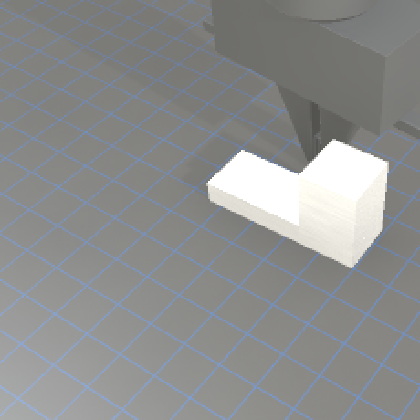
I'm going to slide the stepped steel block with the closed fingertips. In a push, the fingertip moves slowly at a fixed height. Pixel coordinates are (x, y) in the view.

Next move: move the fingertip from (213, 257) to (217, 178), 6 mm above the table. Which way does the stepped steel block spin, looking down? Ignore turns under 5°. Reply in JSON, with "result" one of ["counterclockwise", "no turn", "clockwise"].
{"result": "clockwise"}
